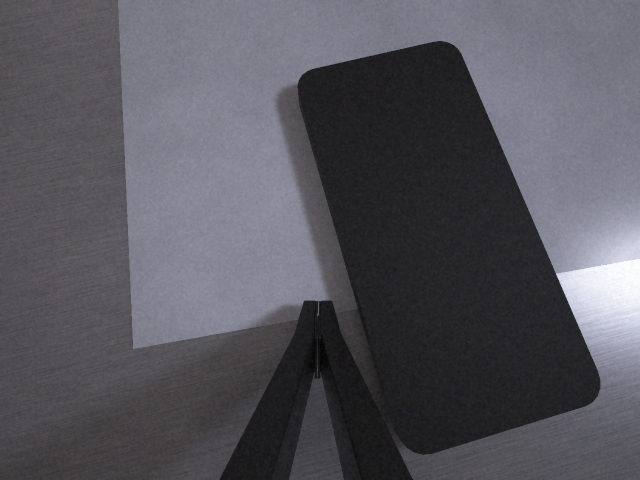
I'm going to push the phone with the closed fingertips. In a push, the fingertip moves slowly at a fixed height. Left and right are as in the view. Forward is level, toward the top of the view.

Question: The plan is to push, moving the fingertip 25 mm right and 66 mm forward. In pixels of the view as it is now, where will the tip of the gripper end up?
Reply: [375, 162]

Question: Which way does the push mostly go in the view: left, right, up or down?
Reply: up

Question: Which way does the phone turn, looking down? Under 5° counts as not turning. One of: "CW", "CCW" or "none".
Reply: CW

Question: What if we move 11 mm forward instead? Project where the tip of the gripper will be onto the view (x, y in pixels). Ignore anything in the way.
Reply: [318, 289]

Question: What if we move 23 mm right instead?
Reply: [377, 318]

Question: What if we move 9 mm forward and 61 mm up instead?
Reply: [318, 276]

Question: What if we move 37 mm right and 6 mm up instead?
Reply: [418, 318]
